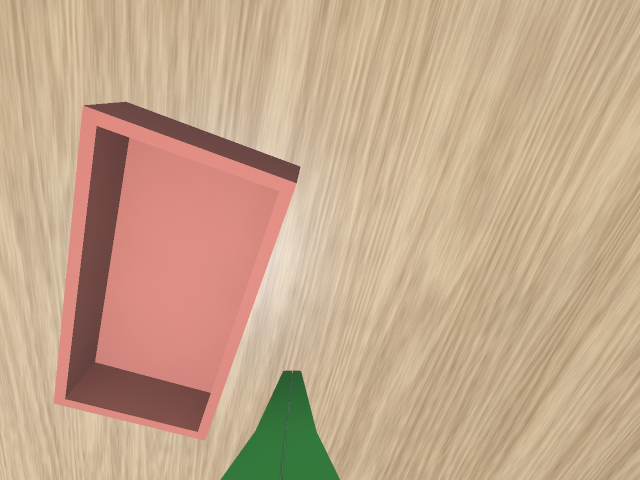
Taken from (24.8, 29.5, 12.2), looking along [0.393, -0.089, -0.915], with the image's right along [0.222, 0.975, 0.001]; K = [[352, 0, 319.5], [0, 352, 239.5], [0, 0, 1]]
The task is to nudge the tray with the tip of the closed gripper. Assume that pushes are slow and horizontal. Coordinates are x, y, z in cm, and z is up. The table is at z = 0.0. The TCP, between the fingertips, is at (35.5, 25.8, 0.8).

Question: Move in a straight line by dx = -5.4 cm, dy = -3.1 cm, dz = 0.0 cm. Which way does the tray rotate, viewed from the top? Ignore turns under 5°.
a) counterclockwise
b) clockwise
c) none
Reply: c
